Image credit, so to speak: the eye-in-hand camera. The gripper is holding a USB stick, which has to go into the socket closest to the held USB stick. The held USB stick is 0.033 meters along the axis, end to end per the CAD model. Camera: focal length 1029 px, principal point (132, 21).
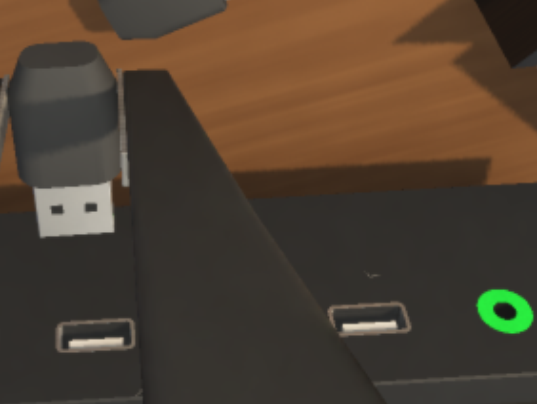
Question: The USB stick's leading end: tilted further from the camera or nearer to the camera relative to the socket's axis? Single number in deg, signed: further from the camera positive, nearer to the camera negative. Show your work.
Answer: If it were straight, the USB stick would be seen about 43° from end-on
It's seen about 48° from end-on
Its tail end leans 48 - 43 = 5° further from the camera, so its leading end points nearer to the camera
Final answer: -5
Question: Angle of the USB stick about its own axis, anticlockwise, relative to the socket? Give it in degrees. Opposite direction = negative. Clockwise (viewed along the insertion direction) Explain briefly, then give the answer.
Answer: Across its leading end, its midline runs from (39, 228) to (114, 223)
Matched to the socket, that would run from (39, 228) to (114, 223)
So it's rolled about 0°
Final answer: 0
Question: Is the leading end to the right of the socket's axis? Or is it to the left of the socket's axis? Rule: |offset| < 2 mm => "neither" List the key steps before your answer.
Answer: Leading end at (77, 226), socket at (95, 335)
Gap along the axis ≈ 29.7 mm
Pushed straight in, it lands at (88, 340)
Its miss has a component of 8.0 px to the left
Scale that way ≈ 5.6 px/mm
Offset = 8.0 / 5.6 = 1.4 mm
Final answer: neither
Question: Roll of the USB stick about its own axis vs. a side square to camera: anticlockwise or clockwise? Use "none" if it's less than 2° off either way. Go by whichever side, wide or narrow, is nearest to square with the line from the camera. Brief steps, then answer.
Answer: Across its leading end, its midline runs from (39, 228) to (114, 223)
Square to the camera, that would run from (39, 230) to (113, 221)
So it's rolled about 5° clockwise
Final answer: Clockwise
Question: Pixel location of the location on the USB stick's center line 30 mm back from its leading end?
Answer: (60, 72)
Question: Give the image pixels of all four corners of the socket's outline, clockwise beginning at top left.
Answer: (60, 325), (130, 321), (131, 345), (60, 349)
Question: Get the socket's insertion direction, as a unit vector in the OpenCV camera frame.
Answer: [0.04, 0.80, 0.59]
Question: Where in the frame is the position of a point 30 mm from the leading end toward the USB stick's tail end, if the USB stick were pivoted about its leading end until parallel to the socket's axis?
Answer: (63, 83)
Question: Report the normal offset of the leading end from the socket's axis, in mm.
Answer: 1.7 mm
